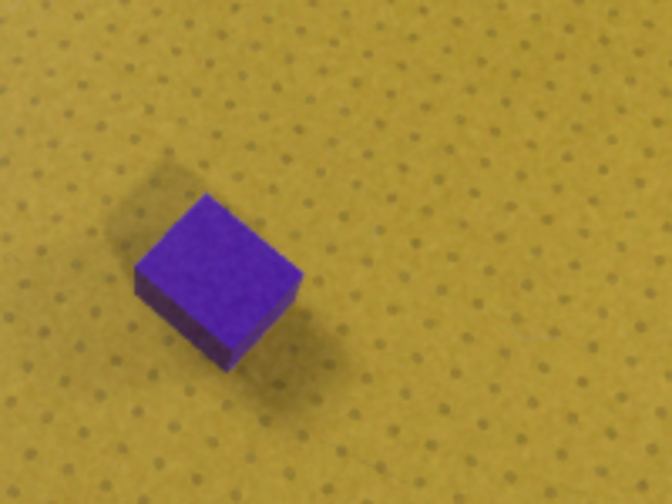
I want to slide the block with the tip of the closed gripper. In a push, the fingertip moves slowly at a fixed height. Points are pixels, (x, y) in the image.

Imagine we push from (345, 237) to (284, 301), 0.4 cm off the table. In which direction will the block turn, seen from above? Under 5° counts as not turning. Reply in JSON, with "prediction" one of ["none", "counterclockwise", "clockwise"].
{"prediction": "clockwise"}
